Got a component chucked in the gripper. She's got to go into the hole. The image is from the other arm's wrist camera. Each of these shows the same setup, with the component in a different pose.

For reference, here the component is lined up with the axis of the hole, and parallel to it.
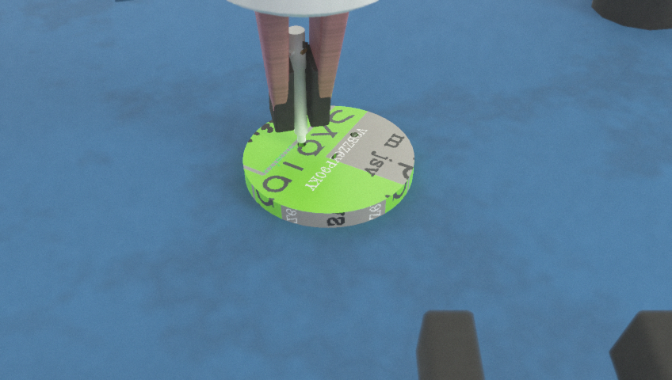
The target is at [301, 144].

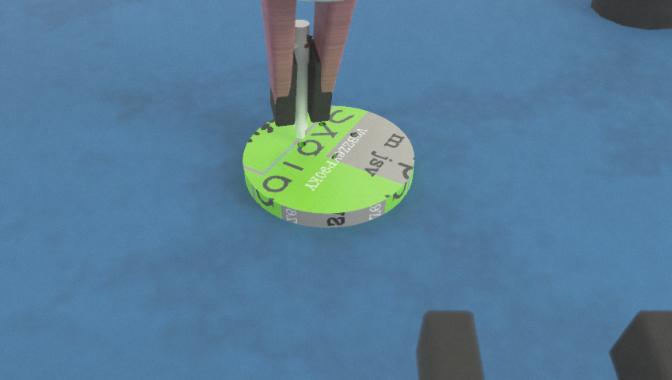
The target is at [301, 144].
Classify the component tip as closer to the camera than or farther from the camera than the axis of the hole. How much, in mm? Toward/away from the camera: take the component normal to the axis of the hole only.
2 mm farther
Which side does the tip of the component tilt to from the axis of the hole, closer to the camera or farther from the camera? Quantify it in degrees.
2° closer
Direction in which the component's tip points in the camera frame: [-0.03, 0.77, 0.64]
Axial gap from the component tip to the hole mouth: 3 mm

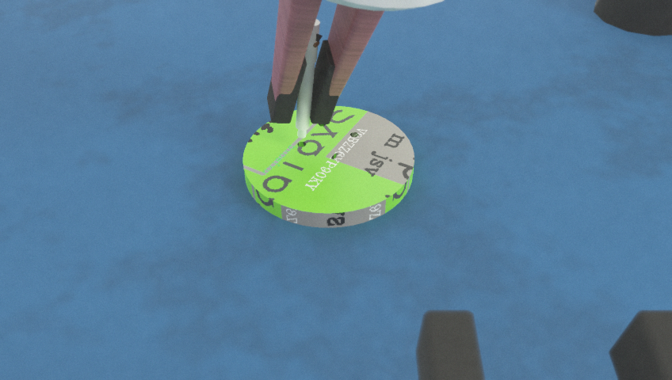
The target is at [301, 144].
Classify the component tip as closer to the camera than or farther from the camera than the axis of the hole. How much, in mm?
2 mm closer
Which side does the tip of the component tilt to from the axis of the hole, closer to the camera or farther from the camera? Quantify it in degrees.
1° closer
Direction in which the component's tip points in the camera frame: [-0.10, 0.76, 0.65]
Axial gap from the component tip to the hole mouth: 6 mm

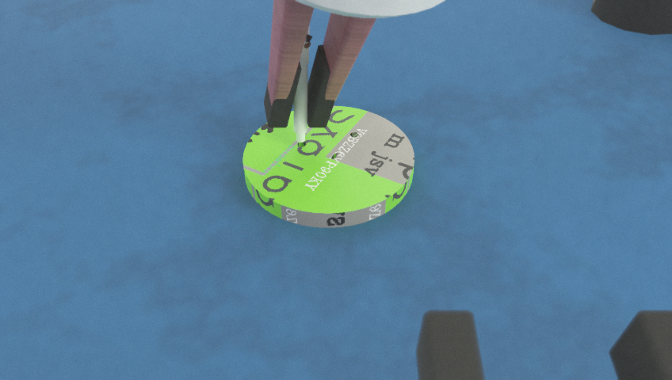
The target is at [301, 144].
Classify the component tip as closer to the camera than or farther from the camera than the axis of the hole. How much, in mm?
1 mm closer
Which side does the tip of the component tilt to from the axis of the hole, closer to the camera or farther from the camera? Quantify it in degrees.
5° closer
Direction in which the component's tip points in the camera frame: [-0.03, 0.80, 0.59]
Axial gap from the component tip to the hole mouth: 3 mm

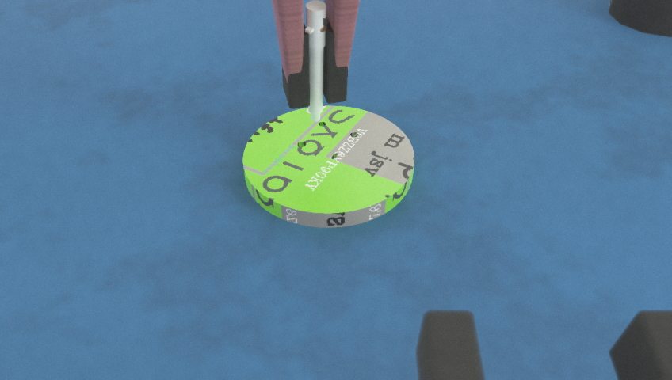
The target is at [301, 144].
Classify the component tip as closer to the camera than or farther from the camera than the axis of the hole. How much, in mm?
5 mm closer
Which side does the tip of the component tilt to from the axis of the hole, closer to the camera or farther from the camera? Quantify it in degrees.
6° farther
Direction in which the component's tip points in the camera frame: [-0.03, 0.66, 0.75]
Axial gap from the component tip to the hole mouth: 17 mm

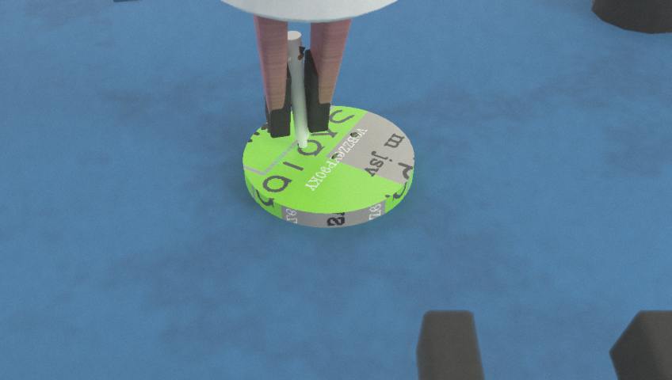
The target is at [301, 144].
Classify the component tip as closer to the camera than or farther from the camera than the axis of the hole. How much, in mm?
3 mm closer
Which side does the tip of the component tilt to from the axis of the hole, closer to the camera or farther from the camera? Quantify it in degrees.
0°
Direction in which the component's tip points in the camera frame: [0.04, 0.74, 0.68]
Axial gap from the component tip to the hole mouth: 2 mm

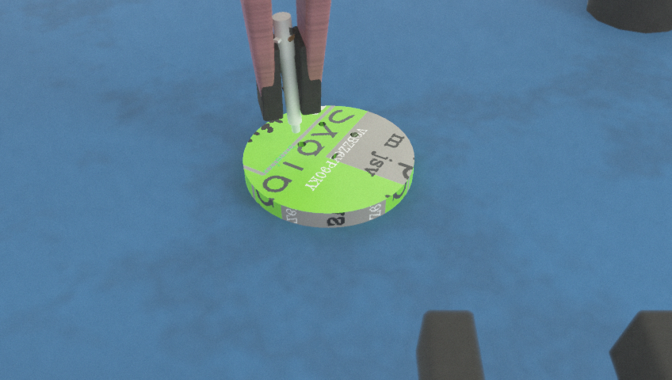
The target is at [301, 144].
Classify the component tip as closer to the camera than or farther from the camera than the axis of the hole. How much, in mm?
2 mm closer
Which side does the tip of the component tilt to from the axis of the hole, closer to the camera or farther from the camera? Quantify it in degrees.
1° farther
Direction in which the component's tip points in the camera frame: [0.06, 0.73, 0.68]
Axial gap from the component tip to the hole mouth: 9 mm

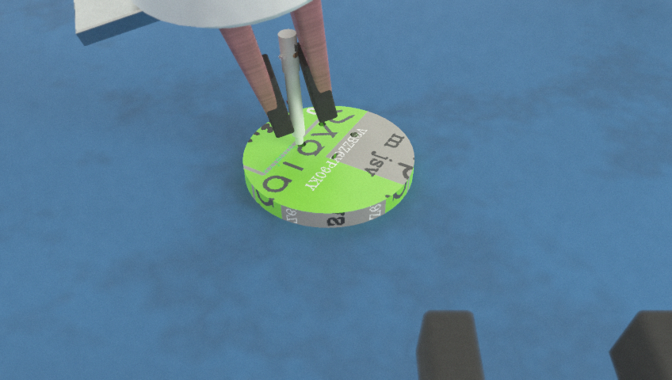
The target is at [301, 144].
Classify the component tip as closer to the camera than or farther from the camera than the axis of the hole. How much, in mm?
0 mm
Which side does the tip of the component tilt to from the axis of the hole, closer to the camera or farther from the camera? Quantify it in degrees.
1° farther
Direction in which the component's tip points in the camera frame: [0.05, 0.73, 0.69]
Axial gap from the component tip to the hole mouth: 1 mm
